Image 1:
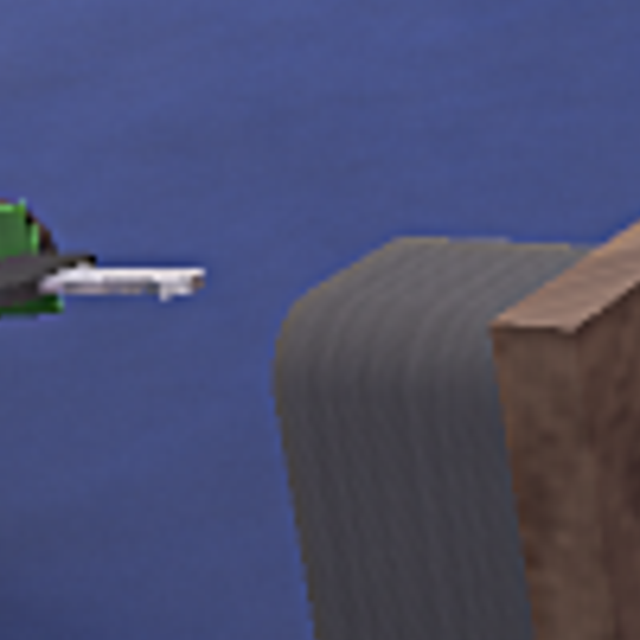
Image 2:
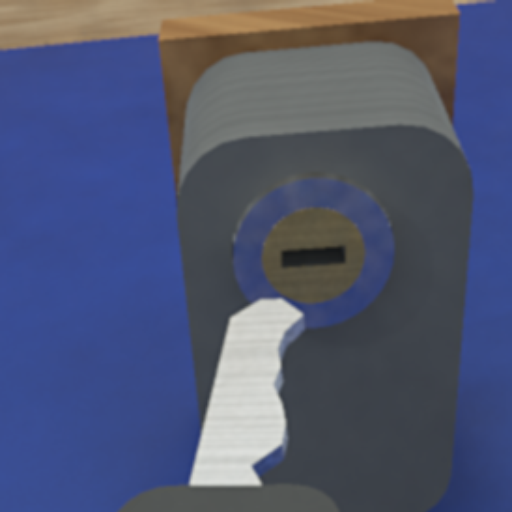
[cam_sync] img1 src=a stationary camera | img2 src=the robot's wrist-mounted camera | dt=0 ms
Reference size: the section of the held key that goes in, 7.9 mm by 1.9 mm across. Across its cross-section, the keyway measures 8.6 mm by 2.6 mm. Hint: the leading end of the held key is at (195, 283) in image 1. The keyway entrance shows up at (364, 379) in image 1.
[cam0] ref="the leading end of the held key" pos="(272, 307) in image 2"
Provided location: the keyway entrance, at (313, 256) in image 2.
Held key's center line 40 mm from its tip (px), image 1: (9, 279)
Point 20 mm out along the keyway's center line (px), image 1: (239, 368)
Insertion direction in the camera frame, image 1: [0.83, 0.04, -0.55]
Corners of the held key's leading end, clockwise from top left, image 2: (260, 300), (281, 299), (283, 314), (262, 315)
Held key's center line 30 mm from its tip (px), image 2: (232, 502)
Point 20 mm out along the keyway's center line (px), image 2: (322, 332)
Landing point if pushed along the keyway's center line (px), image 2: (265, 193)
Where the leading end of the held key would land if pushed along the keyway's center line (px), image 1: (379, 295)
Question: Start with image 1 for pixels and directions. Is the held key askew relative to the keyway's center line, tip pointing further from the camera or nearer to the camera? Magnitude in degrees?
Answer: Nearer, 10.0°
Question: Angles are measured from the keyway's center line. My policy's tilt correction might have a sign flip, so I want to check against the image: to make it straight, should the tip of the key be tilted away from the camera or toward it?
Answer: The tip should be tilted away from the camera.
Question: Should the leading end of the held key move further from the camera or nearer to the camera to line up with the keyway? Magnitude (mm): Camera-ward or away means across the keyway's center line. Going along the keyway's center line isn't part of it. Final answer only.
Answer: Nearer, 2 mm
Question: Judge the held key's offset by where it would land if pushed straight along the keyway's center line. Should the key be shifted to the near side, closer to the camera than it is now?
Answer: Yes
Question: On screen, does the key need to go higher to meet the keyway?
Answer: No
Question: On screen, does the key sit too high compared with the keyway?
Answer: Yes
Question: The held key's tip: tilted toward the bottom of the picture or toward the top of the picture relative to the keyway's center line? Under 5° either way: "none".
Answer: none
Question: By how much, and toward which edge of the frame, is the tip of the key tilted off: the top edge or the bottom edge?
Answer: 1.7° toward the top edge
